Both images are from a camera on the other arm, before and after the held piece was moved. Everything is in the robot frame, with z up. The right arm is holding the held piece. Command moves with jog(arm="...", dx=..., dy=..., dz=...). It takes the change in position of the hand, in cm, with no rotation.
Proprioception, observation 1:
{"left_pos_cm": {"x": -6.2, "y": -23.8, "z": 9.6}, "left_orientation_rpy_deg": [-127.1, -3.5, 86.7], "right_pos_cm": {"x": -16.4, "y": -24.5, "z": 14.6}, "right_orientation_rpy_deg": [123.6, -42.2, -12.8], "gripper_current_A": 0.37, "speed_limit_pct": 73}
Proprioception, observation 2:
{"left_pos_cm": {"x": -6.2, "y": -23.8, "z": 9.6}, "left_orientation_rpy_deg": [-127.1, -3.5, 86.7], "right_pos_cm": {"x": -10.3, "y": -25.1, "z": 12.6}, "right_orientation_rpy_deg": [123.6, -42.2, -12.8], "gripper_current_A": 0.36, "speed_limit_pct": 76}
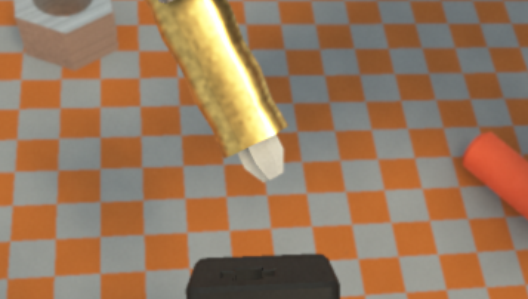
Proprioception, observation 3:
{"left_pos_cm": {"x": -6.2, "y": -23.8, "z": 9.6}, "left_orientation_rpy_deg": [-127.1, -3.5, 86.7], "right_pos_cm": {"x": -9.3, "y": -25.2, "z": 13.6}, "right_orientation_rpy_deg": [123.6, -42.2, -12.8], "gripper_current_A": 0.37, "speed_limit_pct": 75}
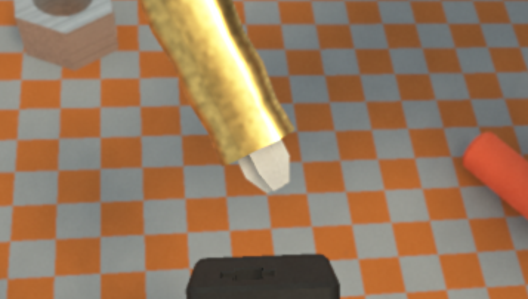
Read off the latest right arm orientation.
[123.6, -42.2, -12.8]

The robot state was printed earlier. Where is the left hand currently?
{"x": -6.2, "y": -23.8, "z": 9.6}

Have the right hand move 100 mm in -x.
jog(arm="right", dx=-10.0, dy=0.0, dz=0.0)
